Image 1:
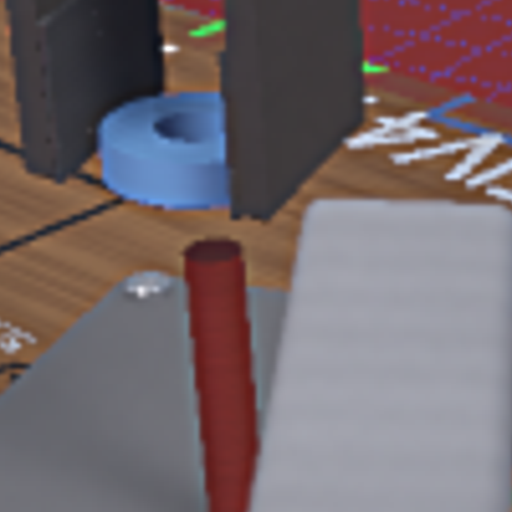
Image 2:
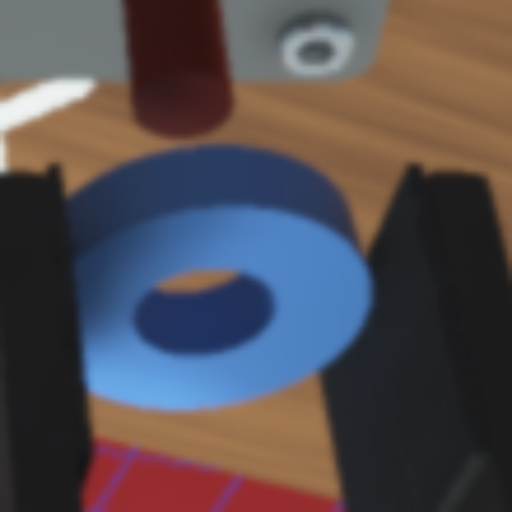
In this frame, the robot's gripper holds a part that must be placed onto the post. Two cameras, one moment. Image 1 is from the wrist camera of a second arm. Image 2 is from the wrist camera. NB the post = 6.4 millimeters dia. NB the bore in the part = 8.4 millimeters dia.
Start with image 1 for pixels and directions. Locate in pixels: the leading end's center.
(195, 172)
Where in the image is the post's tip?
(213, 250)
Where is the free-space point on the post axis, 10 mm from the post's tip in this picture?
(205, 161)
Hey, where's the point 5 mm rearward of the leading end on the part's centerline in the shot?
(194, 127)
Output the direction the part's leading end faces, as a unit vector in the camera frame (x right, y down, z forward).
[-0.03, 0.92, 0.38]
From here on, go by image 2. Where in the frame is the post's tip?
(183, 106)
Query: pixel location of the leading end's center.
(191, 248)
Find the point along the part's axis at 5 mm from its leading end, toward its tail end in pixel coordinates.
(204, 312)
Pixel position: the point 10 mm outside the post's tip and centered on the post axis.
(197, 229)
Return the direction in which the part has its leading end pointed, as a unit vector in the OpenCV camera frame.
[0.00, -0.74, 0.67]
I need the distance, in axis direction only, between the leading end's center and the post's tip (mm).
10
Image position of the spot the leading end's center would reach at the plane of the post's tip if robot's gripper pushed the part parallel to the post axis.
(178, 129)
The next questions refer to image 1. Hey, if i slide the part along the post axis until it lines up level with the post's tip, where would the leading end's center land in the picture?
(203, 259)
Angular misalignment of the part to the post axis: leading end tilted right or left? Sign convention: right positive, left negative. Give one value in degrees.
-4
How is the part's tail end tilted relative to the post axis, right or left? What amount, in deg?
4° right
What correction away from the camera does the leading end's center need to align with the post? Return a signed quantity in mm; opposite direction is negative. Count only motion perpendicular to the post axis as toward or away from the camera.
+2
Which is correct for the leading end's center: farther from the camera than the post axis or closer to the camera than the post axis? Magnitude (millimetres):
2 mm closer
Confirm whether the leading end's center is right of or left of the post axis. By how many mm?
1 mm left
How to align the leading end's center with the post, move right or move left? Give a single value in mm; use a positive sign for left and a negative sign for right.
-1
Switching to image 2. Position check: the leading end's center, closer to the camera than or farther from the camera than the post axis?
farther
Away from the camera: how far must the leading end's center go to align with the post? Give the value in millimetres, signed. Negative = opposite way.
-2
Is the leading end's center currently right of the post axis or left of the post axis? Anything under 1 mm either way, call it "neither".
neither
